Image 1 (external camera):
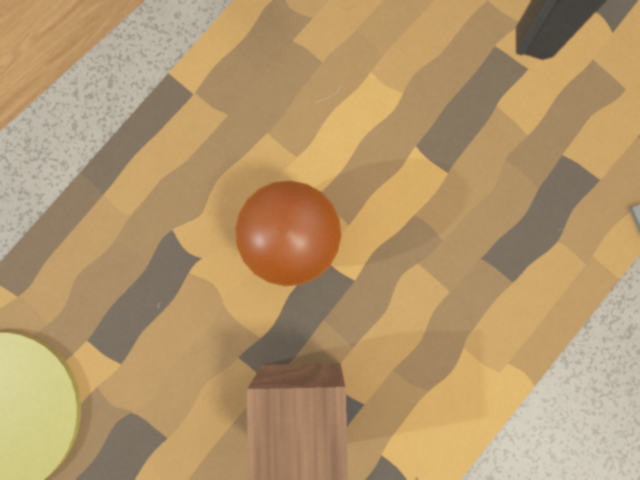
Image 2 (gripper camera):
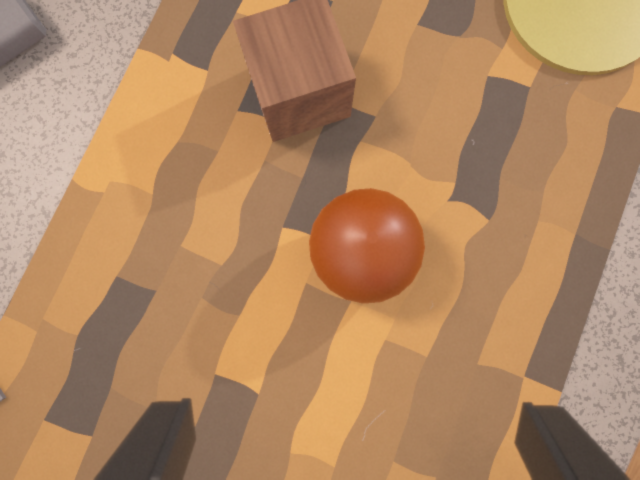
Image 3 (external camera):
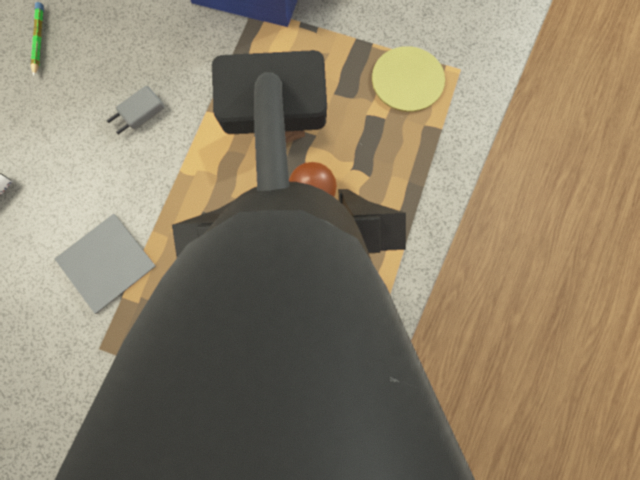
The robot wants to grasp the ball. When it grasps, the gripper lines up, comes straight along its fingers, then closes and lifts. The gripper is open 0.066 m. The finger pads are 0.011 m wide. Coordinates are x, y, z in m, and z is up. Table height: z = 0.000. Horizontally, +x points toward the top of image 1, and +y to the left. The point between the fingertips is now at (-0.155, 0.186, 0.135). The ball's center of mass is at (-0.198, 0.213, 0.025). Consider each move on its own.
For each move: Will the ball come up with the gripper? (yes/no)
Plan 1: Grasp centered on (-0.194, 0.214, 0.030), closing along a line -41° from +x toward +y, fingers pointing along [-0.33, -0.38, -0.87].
yes
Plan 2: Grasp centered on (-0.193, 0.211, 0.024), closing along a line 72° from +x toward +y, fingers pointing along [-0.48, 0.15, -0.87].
yes
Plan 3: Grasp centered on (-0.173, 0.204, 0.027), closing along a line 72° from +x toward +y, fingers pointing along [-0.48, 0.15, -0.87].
no
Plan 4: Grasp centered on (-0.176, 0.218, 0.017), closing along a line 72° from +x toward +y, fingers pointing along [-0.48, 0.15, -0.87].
no
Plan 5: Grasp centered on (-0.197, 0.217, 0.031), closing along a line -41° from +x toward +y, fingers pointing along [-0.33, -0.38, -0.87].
yes
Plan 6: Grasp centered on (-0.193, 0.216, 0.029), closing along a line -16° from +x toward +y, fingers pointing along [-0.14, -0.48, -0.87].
yes
